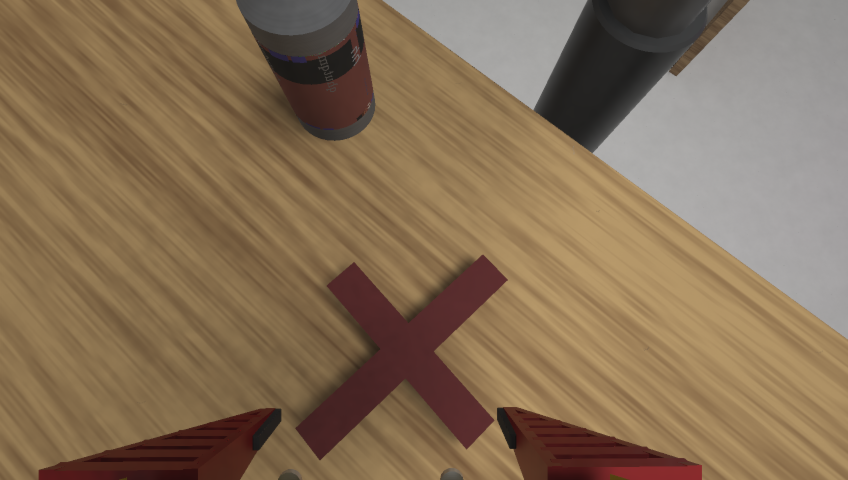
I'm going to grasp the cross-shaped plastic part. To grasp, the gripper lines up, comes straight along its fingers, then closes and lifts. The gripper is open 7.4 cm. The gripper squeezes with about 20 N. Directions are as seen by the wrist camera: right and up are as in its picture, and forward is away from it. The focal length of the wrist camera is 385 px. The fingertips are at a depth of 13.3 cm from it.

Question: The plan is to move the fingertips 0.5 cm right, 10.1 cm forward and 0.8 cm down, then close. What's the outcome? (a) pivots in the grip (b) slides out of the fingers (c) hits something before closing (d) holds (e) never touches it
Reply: d

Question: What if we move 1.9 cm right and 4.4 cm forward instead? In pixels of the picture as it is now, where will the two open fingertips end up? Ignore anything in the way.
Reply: (357, 371) and (519, 370)

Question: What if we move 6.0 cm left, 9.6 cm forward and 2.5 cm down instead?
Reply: (239, 383) and (365, 382)
